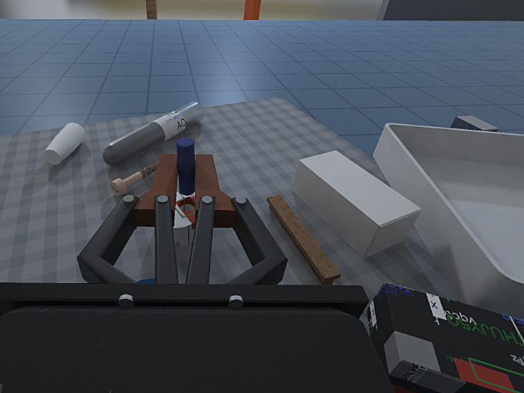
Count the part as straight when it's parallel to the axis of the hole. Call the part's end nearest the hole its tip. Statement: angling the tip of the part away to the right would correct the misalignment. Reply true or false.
false
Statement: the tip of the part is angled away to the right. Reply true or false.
true
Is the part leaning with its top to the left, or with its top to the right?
Top to the left
